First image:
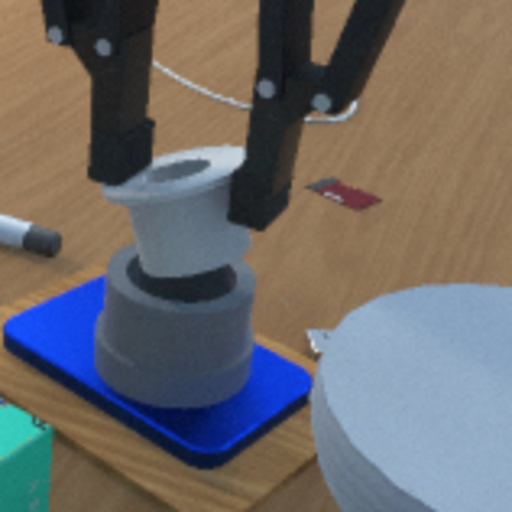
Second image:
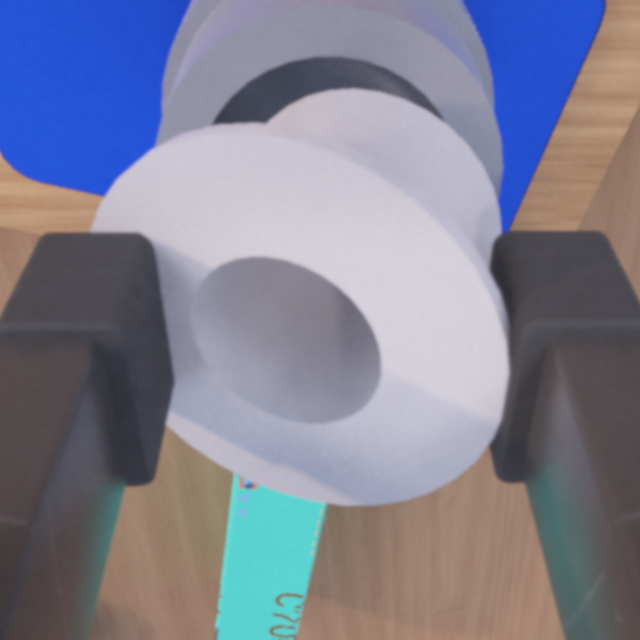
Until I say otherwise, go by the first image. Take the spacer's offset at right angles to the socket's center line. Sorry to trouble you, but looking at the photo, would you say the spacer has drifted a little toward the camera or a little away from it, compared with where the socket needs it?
toward

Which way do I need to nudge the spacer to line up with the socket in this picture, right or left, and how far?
Left, 3.7 mm

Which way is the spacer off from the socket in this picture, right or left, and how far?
Right, 3.7 mm

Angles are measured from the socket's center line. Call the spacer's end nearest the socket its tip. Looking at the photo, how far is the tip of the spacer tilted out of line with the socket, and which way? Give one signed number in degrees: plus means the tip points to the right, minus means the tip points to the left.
19°

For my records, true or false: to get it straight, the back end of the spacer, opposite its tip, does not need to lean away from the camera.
True

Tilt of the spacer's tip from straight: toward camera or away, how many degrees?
Toward, 9°

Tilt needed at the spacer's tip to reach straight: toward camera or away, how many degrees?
Away, 9°
